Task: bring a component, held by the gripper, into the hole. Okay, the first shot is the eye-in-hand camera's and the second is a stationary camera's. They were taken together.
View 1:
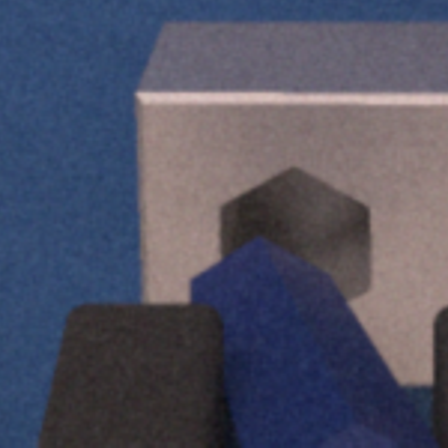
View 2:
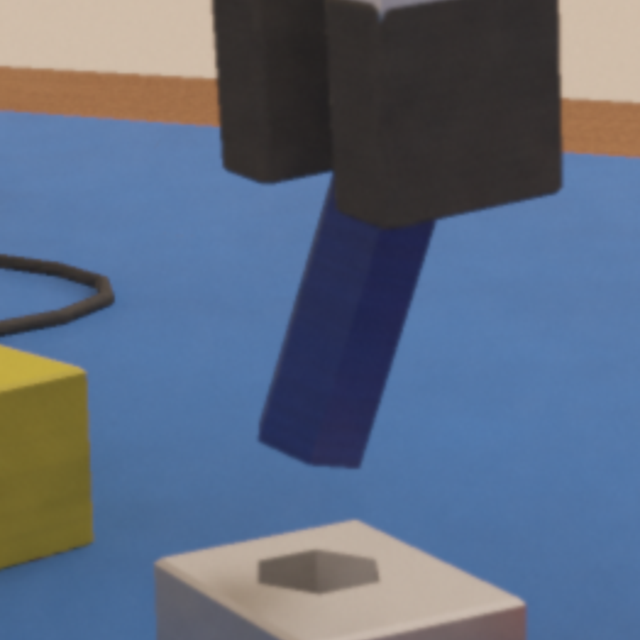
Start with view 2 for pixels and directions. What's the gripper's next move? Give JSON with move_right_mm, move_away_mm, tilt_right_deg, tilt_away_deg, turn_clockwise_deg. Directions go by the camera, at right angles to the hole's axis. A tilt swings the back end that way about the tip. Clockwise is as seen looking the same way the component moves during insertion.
{"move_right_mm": 0.7, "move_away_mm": -1.6, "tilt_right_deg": -17, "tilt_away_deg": 3, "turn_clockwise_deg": -1}
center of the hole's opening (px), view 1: (295, 248)
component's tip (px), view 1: (260, 317)
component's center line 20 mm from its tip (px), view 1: (290, 387)
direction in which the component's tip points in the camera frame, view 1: [-0.13, 0.05, 0.99]
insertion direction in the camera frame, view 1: [0.05, -0.18, 0.98]
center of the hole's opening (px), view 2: (317, 571)
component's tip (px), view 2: (308, 445)
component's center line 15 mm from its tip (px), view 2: (349, 309)
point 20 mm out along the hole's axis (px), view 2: (314, 383)
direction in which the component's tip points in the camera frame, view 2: [-0.24, 0.92, 0.30]
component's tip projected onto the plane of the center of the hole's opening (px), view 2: (310, 565)
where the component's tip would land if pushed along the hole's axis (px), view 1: (273, 245)
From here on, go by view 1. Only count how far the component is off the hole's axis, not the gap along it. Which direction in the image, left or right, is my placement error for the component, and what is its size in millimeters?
Left, 2 mm
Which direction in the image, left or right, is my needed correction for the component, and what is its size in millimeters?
Right, 2 mm
